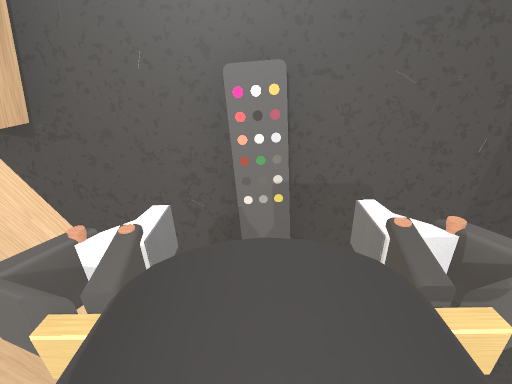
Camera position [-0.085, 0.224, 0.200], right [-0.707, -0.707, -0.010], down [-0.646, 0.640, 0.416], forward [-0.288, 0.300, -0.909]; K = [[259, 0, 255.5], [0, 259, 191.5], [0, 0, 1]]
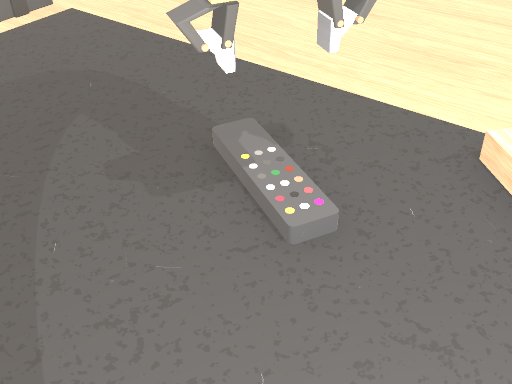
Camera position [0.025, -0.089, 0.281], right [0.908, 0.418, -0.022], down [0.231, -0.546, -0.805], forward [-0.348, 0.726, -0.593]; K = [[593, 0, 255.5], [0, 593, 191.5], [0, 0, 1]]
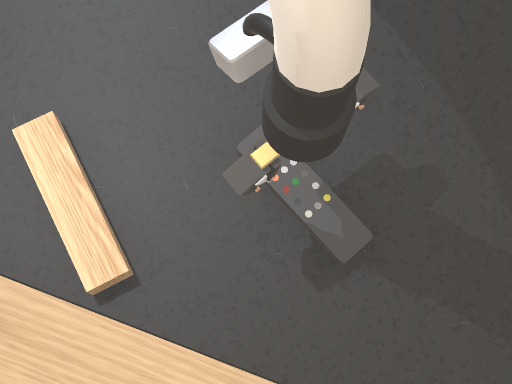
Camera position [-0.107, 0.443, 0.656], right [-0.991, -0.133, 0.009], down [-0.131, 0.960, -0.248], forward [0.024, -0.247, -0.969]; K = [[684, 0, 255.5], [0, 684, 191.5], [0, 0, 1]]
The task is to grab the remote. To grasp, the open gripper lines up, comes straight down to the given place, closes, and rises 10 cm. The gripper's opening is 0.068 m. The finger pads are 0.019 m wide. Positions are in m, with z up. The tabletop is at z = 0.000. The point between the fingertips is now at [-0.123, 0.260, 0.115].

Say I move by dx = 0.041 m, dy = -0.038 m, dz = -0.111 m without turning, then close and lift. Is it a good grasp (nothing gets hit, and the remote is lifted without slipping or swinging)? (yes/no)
yes

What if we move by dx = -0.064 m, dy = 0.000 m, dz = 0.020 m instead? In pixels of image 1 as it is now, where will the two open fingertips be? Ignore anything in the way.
[291, 354] and [470, 351]

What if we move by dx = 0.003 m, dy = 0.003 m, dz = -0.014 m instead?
[174, 209] and [331, 205]
